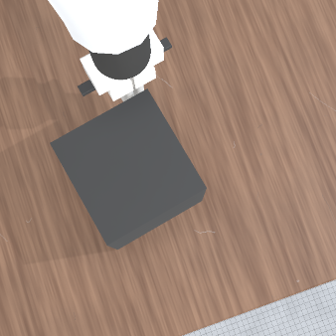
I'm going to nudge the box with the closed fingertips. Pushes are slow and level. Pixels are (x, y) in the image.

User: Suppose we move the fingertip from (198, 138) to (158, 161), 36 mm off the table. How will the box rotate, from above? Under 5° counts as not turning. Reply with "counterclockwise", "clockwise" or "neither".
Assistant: neither
